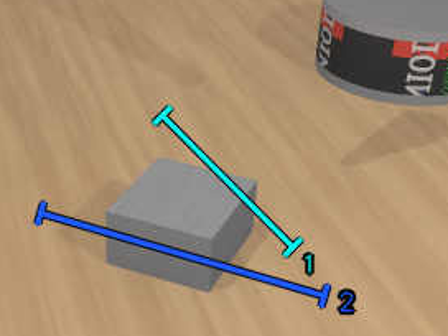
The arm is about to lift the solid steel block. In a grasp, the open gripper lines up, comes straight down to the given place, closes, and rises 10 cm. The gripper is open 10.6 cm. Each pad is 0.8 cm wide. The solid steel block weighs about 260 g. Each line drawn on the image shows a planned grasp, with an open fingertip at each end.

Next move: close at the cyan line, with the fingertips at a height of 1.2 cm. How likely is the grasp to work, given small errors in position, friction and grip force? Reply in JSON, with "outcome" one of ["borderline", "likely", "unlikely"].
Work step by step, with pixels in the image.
Open fingertips: [162, 115] and [292, 247]
Way in: clear.
The fingers overlap it by 0.9 cm from their tips.
They only catch its edge, so the first finger pushes it aside.
Answer: {"outcome": "unlikely"}
